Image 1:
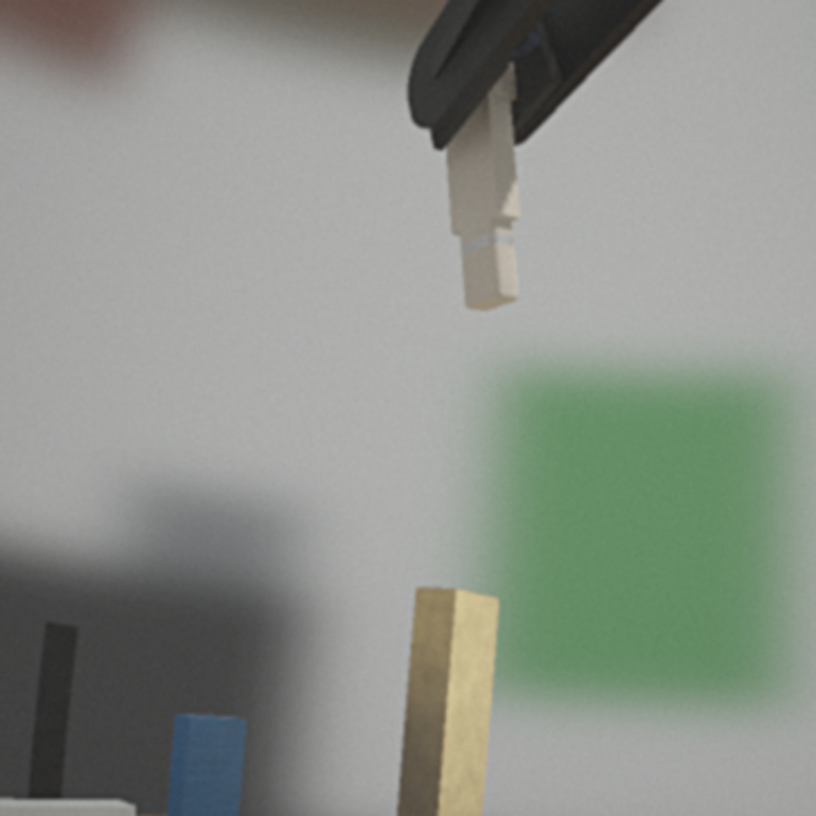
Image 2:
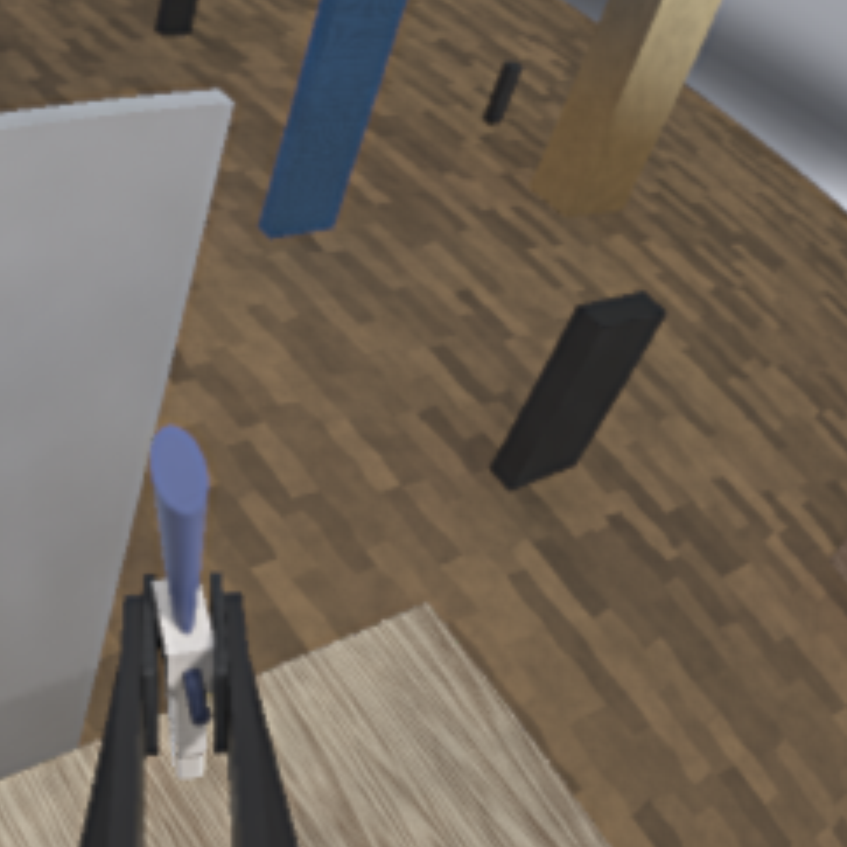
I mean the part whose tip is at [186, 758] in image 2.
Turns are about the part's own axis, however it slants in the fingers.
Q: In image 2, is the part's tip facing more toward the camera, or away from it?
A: Away
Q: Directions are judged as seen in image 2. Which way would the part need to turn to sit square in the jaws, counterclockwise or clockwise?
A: Clockwise
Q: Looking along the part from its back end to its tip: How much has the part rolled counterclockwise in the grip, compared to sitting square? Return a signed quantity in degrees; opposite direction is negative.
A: 9
